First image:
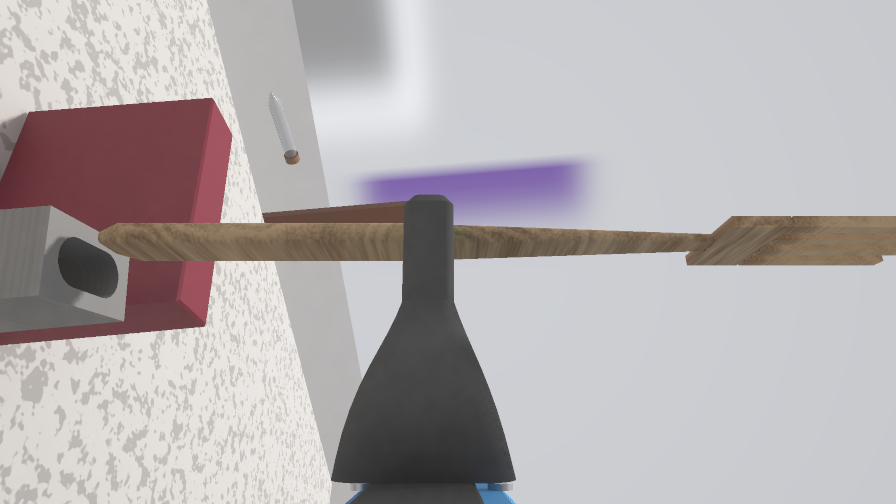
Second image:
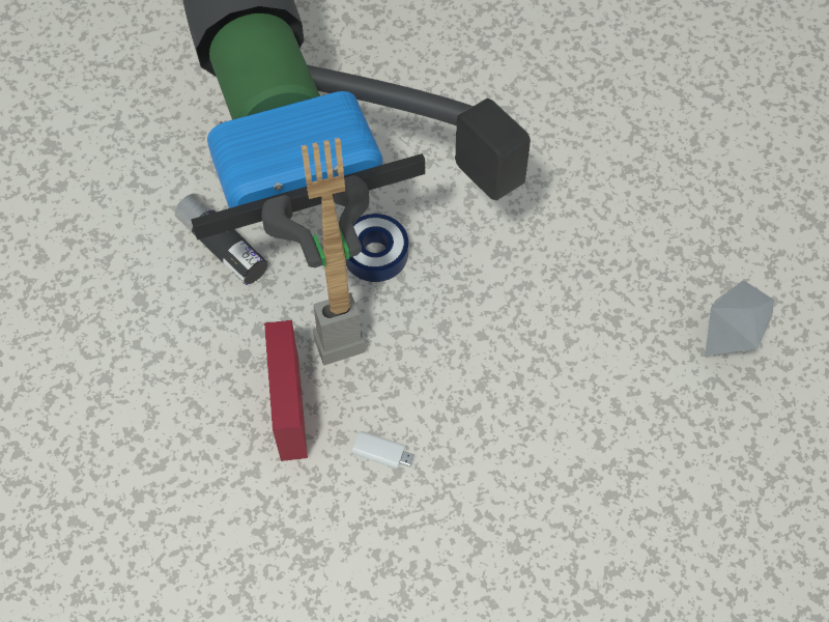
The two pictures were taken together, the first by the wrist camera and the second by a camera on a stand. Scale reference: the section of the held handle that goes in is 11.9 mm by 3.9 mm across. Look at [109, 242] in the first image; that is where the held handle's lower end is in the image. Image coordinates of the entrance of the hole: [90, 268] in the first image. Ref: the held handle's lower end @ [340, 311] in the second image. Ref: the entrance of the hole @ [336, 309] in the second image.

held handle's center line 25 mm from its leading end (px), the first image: [244, 242]
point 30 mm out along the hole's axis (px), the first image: [253, 254]
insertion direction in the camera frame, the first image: [-1.00, 0.09, -0.03]
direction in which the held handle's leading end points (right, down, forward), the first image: [-1.00, 0.00, 0.00]
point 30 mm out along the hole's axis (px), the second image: [334, 285]
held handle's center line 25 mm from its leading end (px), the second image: [337, 288]
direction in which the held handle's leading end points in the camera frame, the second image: [0.00, 0.53, 0.85]
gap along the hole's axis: 4 mm
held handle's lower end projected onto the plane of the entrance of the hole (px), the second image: [340, 314]
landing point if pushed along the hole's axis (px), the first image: [88, 244]

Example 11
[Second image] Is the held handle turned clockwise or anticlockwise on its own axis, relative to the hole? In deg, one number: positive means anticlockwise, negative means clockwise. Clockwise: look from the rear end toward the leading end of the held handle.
-4

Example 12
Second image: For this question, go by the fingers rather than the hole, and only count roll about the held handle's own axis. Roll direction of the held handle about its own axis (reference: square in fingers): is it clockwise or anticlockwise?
clockwise

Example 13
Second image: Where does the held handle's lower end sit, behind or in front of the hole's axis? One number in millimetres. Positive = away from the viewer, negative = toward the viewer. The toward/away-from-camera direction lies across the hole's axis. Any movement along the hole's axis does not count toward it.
-4

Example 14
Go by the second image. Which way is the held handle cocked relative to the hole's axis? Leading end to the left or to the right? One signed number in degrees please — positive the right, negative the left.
1

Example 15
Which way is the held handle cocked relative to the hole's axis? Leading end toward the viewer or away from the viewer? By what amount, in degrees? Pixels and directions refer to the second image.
5 degrees toward

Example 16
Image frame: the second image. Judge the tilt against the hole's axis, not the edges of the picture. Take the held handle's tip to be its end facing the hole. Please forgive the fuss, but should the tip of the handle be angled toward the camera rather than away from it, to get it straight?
No

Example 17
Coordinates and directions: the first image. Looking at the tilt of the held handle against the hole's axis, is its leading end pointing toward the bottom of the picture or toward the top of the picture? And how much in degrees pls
5 degrees up

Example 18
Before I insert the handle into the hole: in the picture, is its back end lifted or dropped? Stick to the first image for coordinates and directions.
Dropped
